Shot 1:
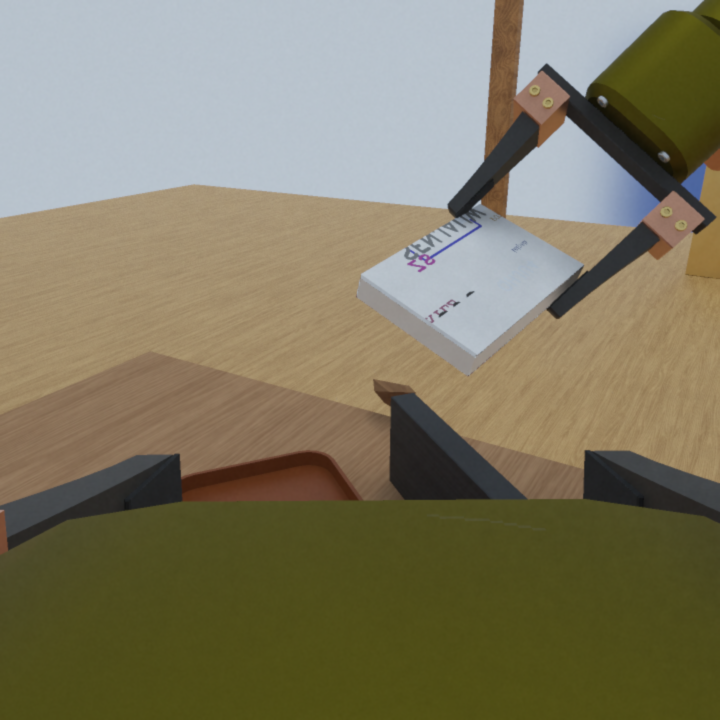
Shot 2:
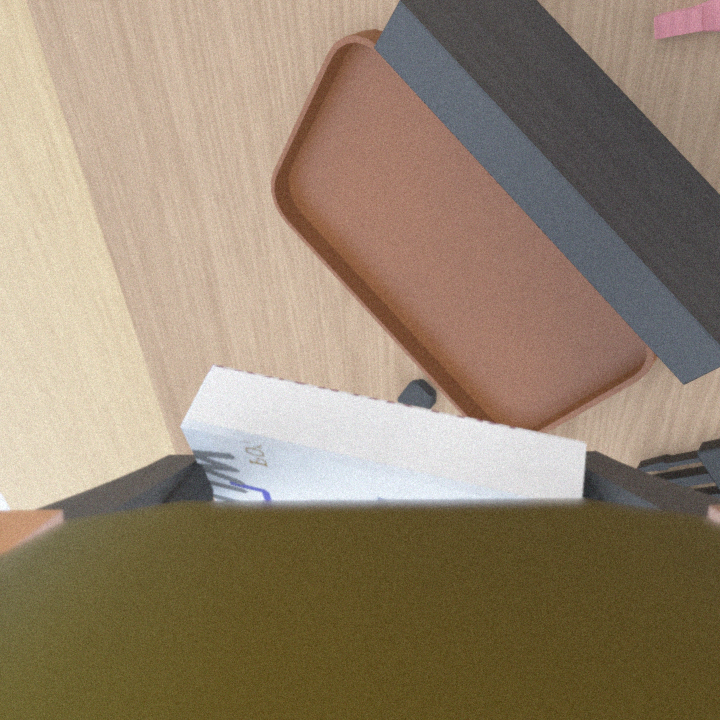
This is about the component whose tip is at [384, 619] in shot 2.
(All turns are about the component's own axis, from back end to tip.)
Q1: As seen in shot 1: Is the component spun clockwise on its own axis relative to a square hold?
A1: No
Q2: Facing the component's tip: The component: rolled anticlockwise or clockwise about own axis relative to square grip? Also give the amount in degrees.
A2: Anticlockwise, 15 degrees
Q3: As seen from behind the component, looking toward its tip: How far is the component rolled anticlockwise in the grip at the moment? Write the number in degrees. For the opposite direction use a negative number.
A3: -15
